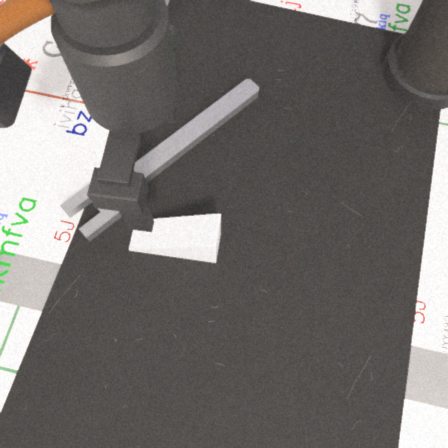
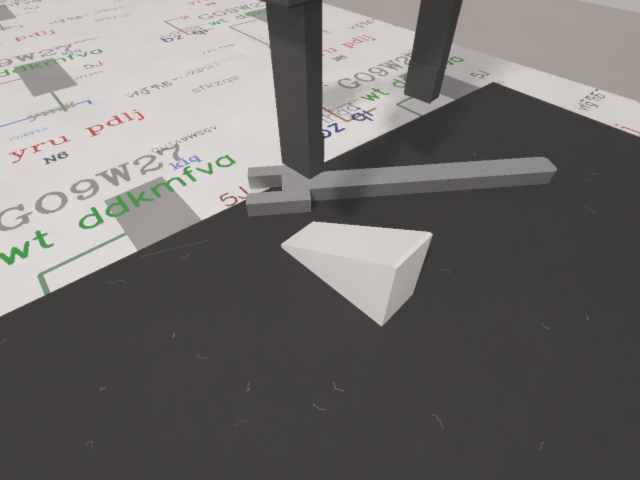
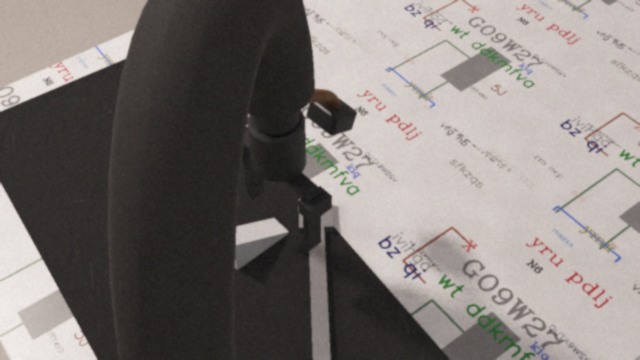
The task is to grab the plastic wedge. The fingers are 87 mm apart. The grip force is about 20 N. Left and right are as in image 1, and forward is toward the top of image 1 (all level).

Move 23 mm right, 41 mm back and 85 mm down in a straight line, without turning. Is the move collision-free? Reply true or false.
false
